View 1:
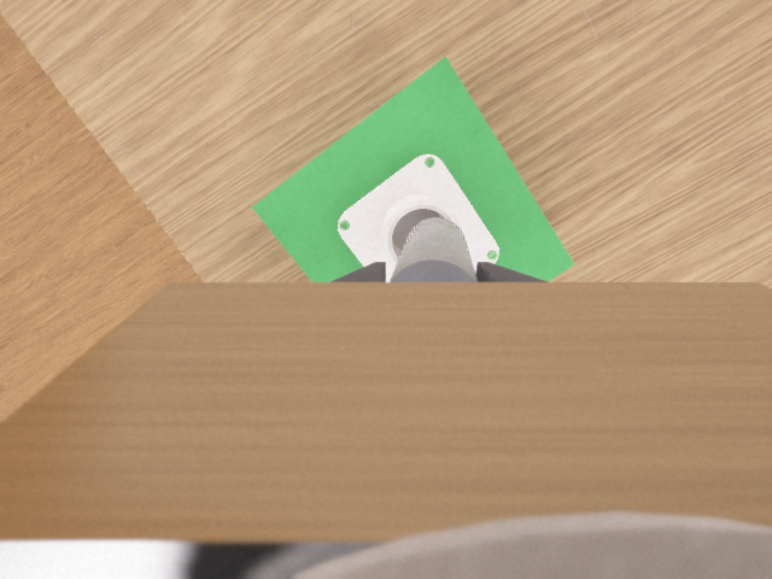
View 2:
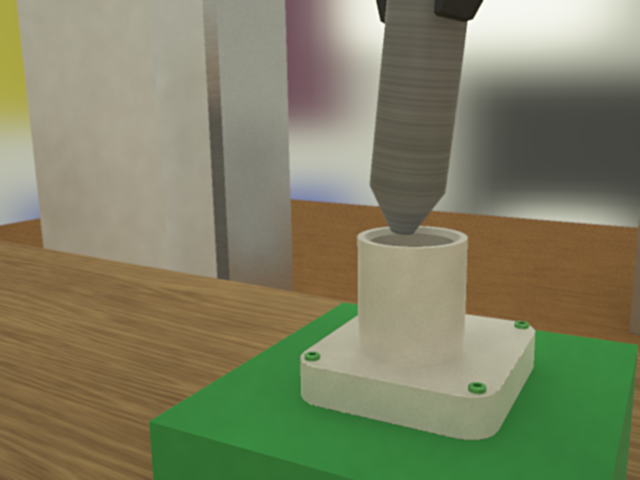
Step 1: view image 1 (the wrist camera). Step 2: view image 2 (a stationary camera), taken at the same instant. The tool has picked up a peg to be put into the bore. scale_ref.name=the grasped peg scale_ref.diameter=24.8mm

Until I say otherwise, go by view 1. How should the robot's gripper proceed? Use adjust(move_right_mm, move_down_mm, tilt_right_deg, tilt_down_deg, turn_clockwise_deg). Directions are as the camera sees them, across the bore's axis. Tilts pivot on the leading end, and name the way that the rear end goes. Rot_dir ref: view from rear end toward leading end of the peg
adjust(-5.8, 0.0, 7, -2, 0)
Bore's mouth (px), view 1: (423, 240)
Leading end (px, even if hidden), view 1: (436, 240)
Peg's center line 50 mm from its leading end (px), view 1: (434, 270)
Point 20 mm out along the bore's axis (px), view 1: (427, 248)
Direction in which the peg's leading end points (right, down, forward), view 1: [0.11, -0.29, 0.95]
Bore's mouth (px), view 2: (411, 236)
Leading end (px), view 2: (402, 231)
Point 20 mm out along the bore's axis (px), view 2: (412, 174)
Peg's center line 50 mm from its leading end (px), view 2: (419, 77)
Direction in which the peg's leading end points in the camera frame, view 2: [-0.07, 0.95, 0.31]
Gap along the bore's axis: 0.6 mm
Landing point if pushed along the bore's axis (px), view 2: (402, 233)
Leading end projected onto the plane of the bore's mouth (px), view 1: (436, 240)
